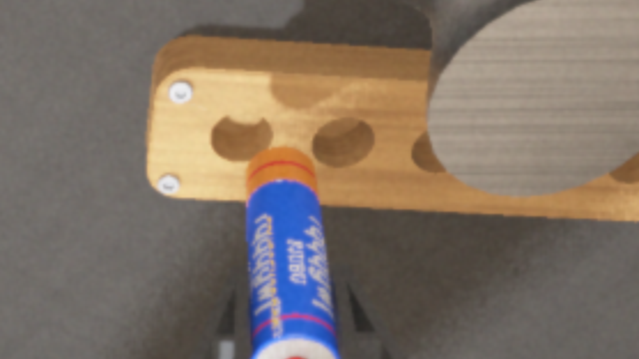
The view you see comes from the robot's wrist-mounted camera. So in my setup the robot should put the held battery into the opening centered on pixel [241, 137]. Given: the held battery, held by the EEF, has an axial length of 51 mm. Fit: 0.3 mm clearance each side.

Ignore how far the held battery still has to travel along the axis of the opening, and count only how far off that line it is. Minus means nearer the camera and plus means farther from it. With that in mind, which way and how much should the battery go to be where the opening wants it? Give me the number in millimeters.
+8.6 mm

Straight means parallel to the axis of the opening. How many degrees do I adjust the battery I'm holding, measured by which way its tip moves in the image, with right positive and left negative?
-5°

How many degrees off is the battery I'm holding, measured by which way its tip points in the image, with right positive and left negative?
5°

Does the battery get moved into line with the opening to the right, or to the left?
left

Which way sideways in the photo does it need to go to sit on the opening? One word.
left
